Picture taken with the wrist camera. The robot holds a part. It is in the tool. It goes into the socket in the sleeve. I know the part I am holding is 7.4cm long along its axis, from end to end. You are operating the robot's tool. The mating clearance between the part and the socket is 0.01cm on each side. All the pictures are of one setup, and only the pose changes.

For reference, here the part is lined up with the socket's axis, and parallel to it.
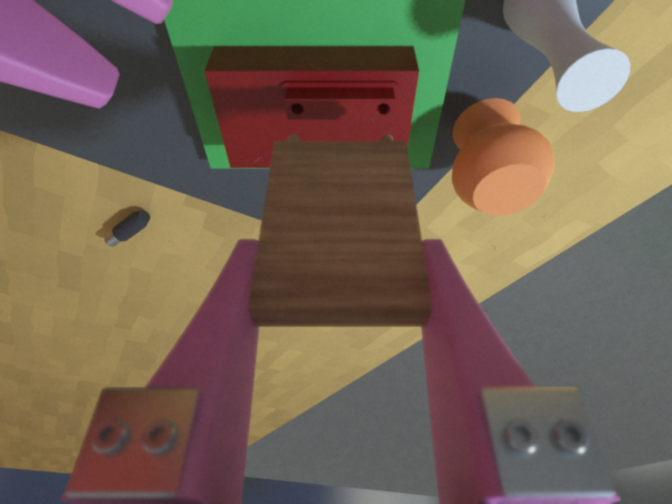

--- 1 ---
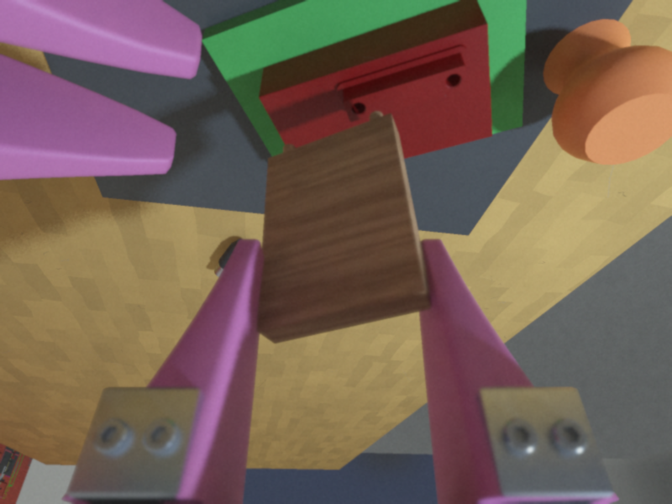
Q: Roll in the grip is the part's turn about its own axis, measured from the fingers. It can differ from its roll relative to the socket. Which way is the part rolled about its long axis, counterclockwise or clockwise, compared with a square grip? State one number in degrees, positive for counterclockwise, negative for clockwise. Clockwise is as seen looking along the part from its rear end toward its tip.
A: 22

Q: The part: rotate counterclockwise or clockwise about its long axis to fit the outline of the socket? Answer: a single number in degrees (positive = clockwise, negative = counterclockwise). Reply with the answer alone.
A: 4

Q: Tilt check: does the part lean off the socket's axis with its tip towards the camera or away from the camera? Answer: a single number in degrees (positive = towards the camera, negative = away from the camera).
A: 1

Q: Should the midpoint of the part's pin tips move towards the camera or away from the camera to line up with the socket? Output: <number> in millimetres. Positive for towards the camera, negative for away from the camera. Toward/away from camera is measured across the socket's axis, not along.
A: 5.9

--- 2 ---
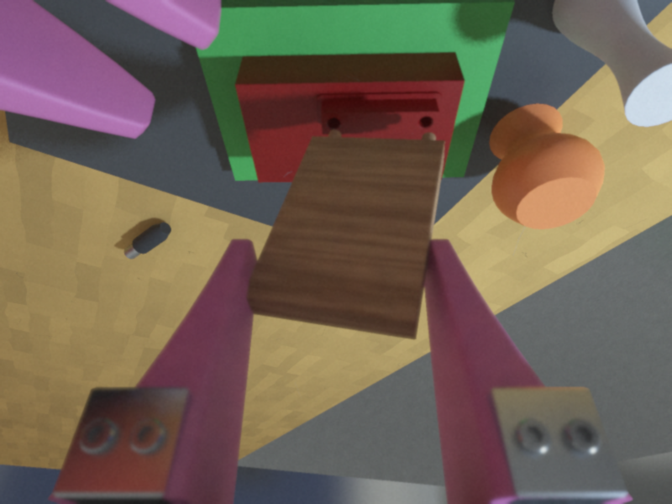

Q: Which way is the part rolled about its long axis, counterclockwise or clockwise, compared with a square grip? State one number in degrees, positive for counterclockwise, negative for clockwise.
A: 9

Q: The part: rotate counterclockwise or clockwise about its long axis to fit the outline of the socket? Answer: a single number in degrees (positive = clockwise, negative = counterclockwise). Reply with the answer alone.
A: 8

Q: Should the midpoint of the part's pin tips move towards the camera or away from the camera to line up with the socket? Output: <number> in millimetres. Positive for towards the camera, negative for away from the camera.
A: -0.1
